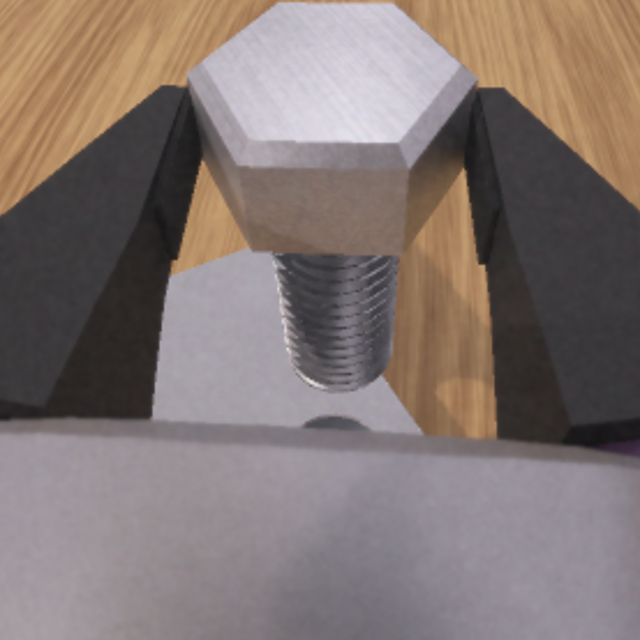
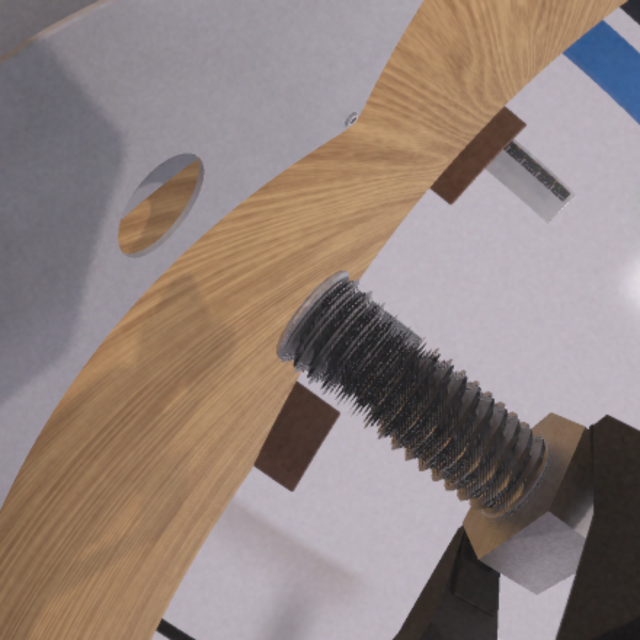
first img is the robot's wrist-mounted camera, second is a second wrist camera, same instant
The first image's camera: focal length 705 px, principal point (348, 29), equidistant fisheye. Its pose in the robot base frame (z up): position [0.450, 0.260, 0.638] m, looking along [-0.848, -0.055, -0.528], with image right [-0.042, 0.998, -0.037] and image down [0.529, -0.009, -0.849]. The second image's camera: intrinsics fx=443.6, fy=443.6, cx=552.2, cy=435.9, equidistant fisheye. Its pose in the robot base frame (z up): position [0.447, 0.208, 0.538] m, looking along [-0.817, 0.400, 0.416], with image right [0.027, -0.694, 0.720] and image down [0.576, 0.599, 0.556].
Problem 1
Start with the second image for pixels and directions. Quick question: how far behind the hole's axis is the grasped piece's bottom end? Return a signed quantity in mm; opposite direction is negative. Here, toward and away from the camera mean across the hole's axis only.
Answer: 7.2
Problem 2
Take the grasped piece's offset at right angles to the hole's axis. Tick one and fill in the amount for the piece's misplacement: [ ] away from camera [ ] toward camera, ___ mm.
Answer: Away from camera, 7.2 mm
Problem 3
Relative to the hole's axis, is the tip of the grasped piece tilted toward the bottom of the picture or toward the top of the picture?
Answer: Up
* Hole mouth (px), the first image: (334, 453)
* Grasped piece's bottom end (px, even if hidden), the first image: (339, 349)
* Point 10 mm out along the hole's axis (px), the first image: (331, 434)
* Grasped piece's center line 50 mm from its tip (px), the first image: (333, 167)
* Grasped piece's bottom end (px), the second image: (309, 311)
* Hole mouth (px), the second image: (162, 206)
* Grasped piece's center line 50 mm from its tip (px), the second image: (514, 477)
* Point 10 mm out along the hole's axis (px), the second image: (196, 234)
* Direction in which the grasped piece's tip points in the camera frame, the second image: [-0.70, -0.60, -0.39]
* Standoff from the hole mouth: 34.4 mm
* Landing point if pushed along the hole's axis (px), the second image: (182, 210)
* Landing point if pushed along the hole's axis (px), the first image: (346, 426)
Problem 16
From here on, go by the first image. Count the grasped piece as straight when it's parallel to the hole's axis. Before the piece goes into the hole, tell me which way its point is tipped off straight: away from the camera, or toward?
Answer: Away
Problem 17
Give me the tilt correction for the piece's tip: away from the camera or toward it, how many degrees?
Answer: Toward the camera, 3°
